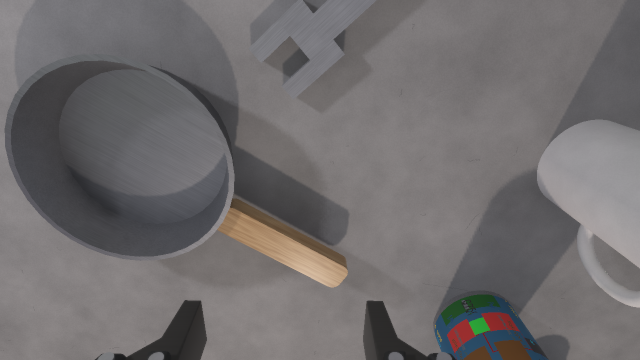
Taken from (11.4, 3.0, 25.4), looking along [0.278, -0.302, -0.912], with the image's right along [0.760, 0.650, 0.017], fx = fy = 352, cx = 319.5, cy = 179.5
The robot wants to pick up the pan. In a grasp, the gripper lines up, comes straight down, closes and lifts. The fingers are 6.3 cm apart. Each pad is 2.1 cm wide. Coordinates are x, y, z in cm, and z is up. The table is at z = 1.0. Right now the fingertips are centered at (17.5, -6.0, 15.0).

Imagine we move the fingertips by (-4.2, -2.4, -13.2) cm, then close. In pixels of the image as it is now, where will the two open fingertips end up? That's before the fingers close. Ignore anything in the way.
(188, 171) and (275, 172)

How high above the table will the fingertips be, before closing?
0.8 cm

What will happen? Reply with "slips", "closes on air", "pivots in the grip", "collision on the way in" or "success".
pivots in the grip

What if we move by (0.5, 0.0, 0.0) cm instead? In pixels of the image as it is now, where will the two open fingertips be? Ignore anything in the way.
(214, 326) and (372, 326)

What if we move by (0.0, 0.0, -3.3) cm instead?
(223, 268) and (355, 268)
